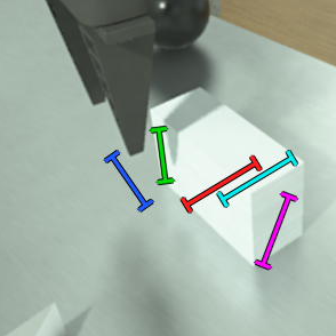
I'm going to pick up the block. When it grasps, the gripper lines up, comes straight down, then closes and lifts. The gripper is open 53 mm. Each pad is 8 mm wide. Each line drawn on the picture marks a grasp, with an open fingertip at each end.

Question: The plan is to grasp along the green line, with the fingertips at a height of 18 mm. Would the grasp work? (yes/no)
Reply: no
